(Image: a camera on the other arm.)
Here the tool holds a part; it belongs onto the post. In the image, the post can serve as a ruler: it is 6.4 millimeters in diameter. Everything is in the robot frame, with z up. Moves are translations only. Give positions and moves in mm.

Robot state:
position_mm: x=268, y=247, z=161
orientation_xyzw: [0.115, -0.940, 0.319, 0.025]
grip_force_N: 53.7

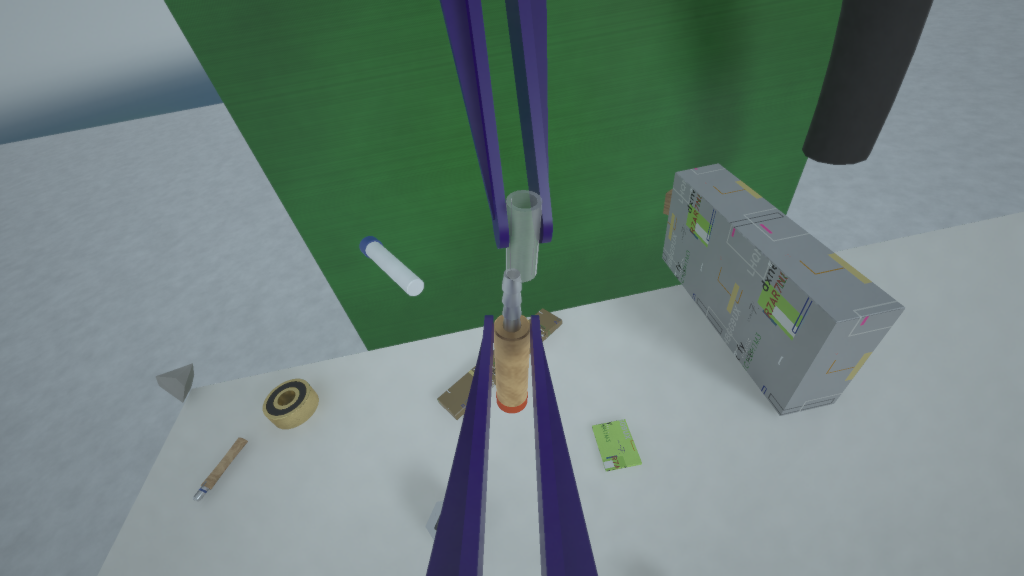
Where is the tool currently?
x=268, y=247, z=161

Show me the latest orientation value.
[0.115, -0.940, 0.319, 0.025]
